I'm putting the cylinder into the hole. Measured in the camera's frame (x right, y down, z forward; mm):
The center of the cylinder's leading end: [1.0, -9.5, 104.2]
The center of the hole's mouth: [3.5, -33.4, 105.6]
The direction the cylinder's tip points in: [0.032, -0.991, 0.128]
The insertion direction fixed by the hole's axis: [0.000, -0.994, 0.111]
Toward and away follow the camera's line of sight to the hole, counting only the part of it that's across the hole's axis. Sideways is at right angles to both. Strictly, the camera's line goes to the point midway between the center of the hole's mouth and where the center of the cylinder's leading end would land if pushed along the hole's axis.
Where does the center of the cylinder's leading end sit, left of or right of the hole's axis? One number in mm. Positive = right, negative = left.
-2.6
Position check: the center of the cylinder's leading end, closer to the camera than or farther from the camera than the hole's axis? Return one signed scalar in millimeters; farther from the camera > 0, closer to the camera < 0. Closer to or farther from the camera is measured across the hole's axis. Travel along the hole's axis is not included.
1.1
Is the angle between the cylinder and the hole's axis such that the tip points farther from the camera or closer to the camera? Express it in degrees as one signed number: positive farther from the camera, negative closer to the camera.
1
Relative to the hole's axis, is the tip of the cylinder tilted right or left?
right
